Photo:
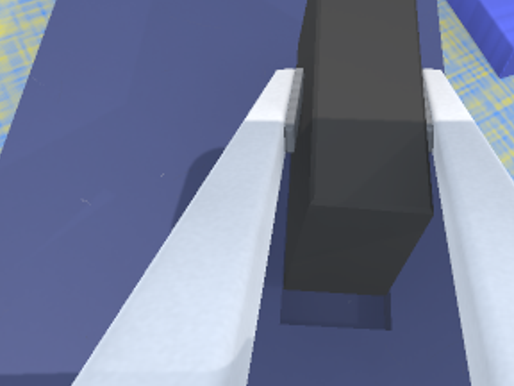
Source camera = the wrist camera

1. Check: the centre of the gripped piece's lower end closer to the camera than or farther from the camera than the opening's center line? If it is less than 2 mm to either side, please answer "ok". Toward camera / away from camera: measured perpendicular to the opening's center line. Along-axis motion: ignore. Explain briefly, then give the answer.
Lower end at [336, 157], opening at [338, 182]
Gap along the axis ≈ 3.2 mm
Pushed straight in, it lands at [333, 166]
Its miss has a component of 13.7 px farther from the camera
Scale that way ≈ 4.8 px/mm
Offset = 13.7 / 4.8 = 2.9 mm
=> Farther
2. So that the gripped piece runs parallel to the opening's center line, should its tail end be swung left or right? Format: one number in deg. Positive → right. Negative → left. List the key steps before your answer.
Lower end at [336, 157]
30 mm back along its center line: [369, 58]
If it were straight, that would be at [368, 58]
The difference has a component of 0.2 px right
At about 6.56 px/mm, that's 0.2 / 6.56 = 0.0 mm
Its tail end leans asin(0.0 / 30) = 0° that way
=> 0
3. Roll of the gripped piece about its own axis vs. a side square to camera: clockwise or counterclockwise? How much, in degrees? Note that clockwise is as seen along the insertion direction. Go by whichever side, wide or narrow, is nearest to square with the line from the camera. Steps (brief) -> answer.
Across its lower end, its midline runs from [294, 154] to [377, 161]
Square to the camera, that would run from [296, 144] to [376, 171]
So it's rolled about 15° counterclockwise
=> 15 degrees counterclockwise
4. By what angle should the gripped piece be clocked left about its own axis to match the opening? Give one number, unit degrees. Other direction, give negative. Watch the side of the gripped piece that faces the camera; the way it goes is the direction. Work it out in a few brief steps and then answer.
Across its lower end, its midline runs from [294, 154] to [377, 161]
Matched to the opening, that would run from [294, 154] to [377, 161]
So it's rolled about 0°
=> 0
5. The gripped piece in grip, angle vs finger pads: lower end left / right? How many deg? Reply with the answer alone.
11 degrees left
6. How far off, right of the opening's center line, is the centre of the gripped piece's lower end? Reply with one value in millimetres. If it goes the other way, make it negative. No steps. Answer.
-1.8
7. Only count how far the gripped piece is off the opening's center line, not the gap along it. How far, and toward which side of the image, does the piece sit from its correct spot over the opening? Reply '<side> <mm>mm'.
left 1.8mm
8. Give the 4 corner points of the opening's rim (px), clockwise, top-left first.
[295, 65], [382, 75], [391, 330], [279, 324]
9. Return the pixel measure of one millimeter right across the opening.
5.5
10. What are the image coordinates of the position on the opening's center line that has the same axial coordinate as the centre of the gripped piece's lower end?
[341, 174]
